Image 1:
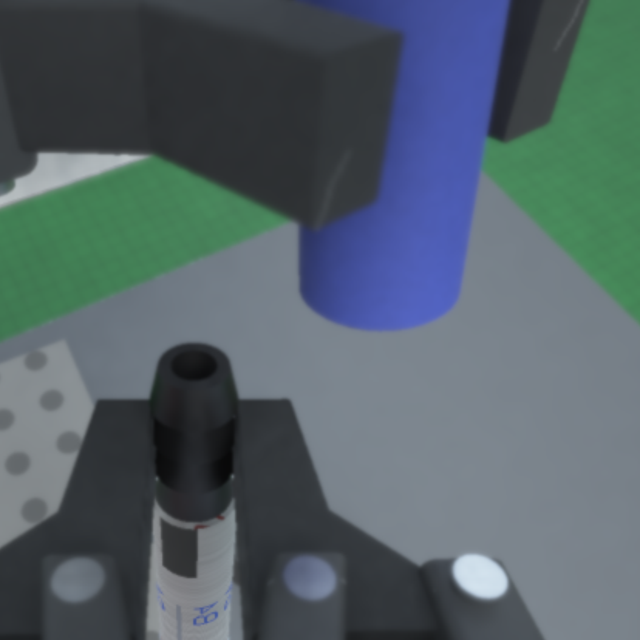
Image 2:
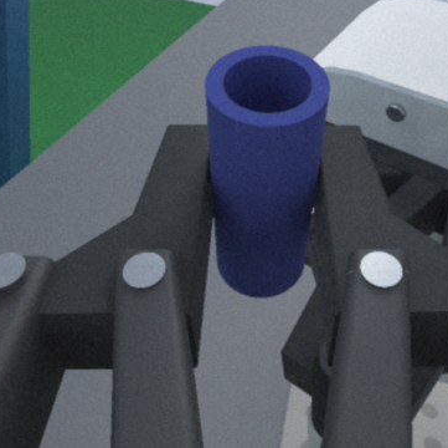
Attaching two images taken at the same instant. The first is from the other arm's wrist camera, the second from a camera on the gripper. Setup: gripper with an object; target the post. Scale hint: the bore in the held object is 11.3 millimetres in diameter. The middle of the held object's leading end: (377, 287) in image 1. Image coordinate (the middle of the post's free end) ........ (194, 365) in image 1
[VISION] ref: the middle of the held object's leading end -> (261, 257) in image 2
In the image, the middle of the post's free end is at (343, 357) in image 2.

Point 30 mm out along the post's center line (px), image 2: (354, 247)
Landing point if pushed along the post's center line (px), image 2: (264, 296)
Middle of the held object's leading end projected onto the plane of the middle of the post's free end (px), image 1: (358, 376)
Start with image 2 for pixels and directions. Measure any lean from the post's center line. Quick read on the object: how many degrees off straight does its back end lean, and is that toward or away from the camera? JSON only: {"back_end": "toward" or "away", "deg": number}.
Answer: {"back_end": "toward", "deg": 5}
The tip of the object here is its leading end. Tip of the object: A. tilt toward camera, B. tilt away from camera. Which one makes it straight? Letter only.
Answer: A
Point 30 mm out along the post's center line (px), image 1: (193, 95)
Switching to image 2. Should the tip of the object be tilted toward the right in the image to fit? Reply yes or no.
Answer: yes
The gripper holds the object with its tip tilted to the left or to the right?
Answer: The tip is tilted to the left.
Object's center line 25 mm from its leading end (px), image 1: (397, 10)
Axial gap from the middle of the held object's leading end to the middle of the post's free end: 12.0 mm
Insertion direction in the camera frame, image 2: [0.03, 0.79, 0.62]
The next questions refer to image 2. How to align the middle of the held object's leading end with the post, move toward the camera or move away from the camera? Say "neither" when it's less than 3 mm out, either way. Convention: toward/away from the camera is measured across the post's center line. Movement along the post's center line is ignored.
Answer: Toward
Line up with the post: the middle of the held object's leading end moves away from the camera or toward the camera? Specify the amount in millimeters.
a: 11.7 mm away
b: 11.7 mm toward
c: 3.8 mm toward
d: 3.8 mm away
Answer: b
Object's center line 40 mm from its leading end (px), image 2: (267, 85)
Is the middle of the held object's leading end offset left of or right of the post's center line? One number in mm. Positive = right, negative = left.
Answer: -14.5
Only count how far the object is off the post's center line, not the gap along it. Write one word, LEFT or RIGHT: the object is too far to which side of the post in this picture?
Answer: LEFT
